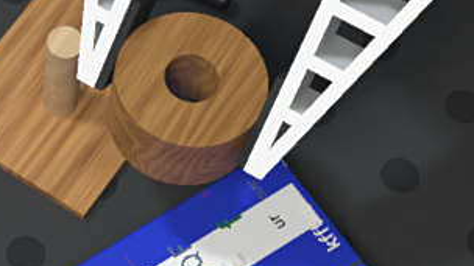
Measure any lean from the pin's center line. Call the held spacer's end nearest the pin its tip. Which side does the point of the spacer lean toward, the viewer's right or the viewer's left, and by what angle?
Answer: The viewer's left, 2°
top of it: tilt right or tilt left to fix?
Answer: left
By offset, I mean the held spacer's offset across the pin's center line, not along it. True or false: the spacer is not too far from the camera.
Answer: True
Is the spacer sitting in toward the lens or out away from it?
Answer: in
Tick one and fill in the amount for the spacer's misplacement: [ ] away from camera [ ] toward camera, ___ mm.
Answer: Toward camera, 20.5 mm
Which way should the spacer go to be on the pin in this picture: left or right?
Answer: left
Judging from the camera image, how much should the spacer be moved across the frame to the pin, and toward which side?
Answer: 30.8 mm toward the left
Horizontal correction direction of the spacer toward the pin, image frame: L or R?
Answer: L
